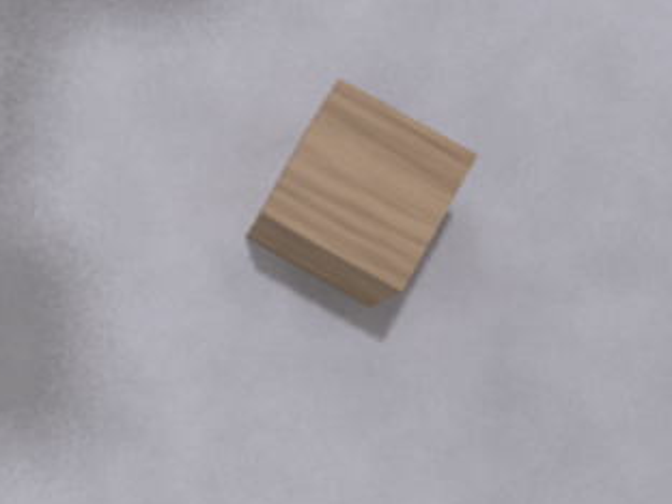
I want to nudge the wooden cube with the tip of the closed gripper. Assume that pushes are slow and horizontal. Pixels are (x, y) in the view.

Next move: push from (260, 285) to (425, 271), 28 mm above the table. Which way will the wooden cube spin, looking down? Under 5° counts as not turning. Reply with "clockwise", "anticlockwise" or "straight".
anticlockwise
